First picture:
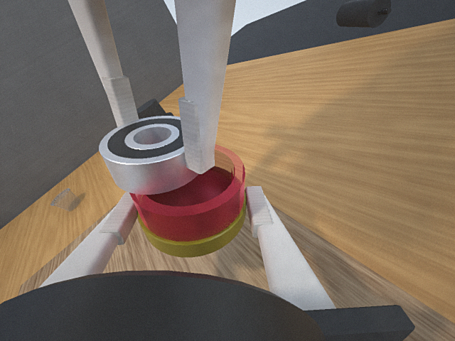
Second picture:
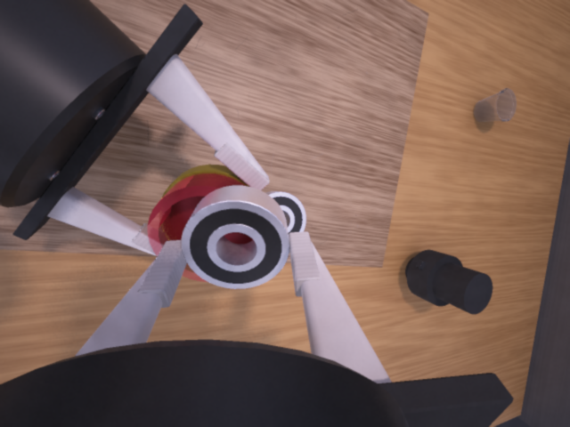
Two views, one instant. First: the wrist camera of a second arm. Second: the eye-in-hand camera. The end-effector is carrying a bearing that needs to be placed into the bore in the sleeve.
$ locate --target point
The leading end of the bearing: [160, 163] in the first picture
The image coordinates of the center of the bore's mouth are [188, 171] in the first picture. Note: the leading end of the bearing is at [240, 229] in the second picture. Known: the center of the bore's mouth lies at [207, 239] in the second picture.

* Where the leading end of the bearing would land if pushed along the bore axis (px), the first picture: [160, 163]
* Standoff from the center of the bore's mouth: 0.1 mm
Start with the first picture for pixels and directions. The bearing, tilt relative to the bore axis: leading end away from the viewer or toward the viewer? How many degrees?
0°
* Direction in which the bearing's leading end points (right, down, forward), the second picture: [-0.07, -0.46, 0.89]
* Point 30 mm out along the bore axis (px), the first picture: [178, 113]
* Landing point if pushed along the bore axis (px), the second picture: [240, 229]
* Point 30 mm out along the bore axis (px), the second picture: [191, 281]
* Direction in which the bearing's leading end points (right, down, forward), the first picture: [0.02, 0.78, 0.62]
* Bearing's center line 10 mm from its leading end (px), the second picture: [238, 240]
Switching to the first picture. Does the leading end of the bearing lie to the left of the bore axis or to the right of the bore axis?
Left
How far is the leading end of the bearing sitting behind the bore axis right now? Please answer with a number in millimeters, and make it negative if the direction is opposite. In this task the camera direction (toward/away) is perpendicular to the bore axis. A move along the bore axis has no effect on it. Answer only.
11.5
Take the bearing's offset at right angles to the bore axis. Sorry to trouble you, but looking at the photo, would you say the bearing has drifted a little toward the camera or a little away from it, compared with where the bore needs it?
away
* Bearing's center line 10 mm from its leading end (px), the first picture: [156, 147]
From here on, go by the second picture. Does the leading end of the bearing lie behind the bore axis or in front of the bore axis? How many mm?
10.1 mm in front
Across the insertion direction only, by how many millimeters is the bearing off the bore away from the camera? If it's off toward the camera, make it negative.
-10.1 mm
